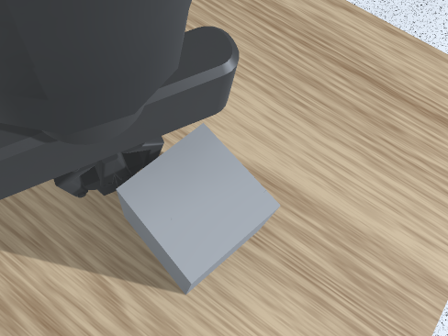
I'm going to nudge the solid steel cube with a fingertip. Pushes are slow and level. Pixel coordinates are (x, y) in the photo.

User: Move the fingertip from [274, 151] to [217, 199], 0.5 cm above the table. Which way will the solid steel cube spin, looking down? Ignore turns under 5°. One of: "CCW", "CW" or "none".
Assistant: none
